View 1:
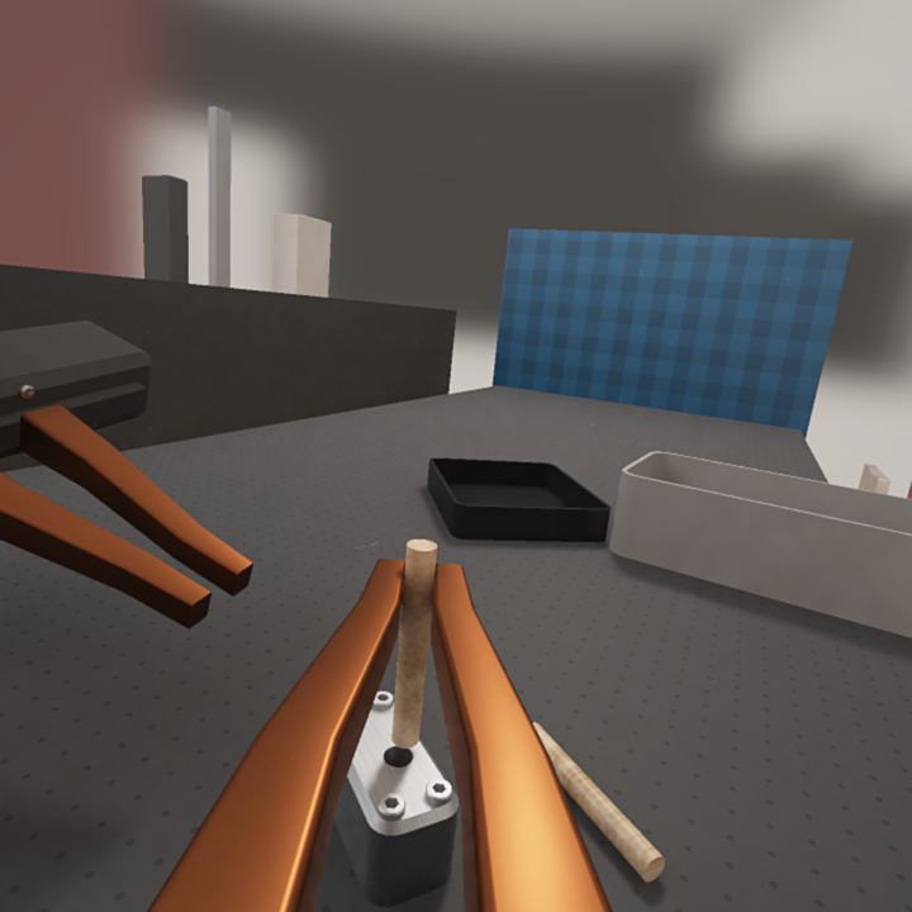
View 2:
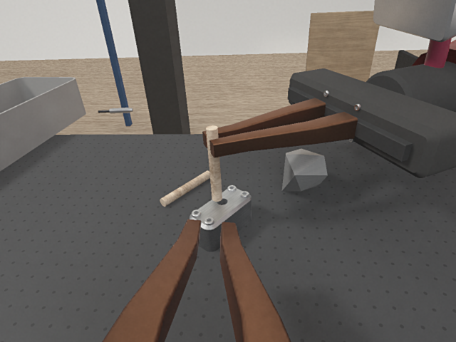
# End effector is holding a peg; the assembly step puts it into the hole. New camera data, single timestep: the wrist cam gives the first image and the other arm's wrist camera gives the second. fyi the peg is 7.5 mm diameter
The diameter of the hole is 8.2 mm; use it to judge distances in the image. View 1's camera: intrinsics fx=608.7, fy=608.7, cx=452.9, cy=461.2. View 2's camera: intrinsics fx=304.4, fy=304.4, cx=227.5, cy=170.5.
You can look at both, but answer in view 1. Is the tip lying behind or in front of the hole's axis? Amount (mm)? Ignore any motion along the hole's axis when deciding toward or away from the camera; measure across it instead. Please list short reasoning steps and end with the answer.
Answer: View 1: tip at (405, 738), hole at (398, 756)
View 2: tip at (217, 198), hole at (222, 201)
Let g be the gap along the axis, d the offset away from view 1's camera, and s the offset to the right in view 1
s ≈ 1.4 mm
In view 1 it looks 4.4 mm out along the axis: 0.77 g + 0.64 d = 4.4
In view 2 it looks -3.6 mm across the axis (right is positive): -0.94 d - 0.33 s = -3.6
Solving: g = 2.9 mm, d = 3.3 mm
Final answer: 3.3 mm behind
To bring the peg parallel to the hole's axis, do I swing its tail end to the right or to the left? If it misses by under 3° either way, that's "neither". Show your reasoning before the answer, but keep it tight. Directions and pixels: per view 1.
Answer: Tip at (405, 738)
50 mm back along its center line: (420, 568)
If it were straight, that would be at (420, 568)
The difference has a component of 0.0 px to the right
At about 3.97 px/mm, that's 0.0 / 3.97 = 0.0 mm
Its tail end leans asin(0.0 / 50) = 0° that way
Final answer: neither
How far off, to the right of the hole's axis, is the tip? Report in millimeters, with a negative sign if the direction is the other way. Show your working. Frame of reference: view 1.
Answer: Tip at (405, 738), hole at (398, 756)
Gap along the axis ≈ 3.0 mm
Pushed straight in, it lands at (404, 748)
Its miss has a component of 5.4 px to the right
Scale that way ≈ 3.71 px/mm
Offset = 5.4 / 3.71 = 1.5 mm
Final answer: 1.5
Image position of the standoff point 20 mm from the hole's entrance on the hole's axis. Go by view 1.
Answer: (403, 690)
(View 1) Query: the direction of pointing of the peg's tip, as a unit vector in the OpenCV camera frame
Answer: [-0.09, 0.97, 0.24]
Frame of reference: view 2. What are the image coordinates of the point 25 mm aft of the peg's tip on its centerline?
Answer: (214, 169)
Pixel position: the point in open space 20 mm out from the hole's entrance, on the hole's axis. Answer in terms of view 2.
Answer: (220, 179)
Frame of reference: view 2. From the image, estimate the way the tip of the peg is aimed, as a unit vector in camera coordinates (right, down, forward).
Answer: [0.04, 0.85, 0.53]
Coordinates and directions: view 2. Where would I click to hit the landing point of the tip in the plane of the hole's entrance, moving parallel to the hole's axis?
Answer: (217, 201)
